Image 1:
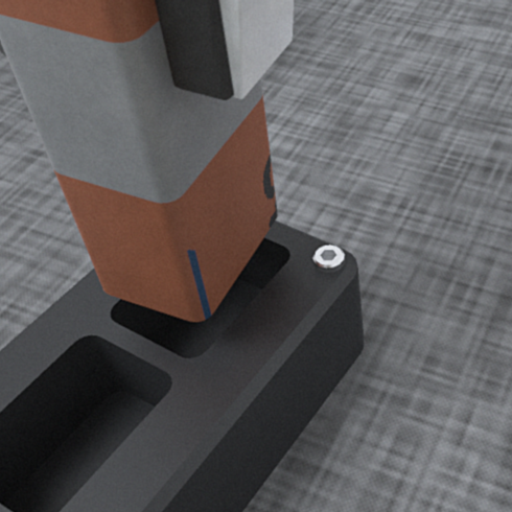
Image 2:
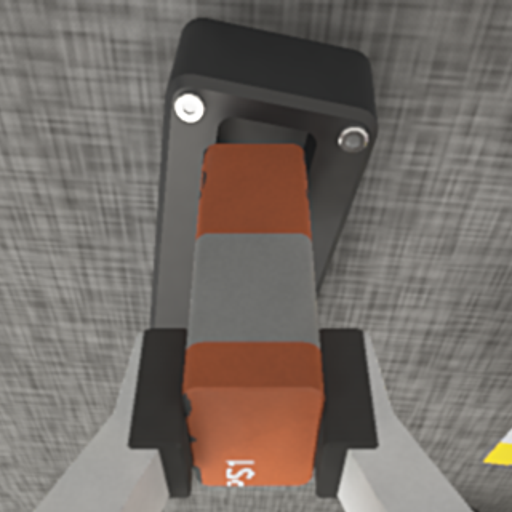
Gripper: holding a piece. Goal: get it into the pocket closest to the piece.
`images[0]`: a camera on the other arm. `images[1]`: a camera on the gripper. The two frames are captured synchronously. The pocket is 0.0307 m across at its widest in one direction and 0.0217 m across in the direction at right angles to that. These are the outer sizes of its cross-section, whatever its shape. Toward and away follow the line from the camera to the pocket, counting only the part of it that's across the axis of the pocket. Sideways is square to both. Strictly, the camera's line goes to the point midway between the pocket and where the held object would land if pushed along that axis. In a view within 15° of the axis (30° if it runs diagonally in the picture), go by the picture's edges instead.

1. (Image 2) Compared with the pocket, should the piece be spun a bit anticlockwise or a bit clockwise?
clockwise
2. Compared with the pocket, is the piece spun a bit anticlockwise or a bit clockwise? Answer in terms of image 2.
anticlockwise
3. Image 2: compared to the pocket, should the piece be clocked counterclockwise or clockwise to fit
clockwise
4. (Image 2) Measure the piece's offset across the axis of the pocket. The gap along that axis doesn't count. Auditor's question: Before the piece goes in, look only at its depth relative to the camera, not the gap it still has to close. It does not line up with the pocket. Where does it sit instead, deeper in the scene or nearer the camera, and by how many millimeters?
Nearer the camera, 1 mm
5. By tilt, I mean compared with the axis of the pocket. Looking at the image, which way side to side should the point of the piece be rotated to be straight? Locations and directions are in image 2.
Right
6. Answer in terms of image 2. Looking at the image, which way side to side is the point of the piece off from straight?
Left
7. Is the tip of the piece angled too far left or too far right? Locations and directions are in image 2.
Too far left
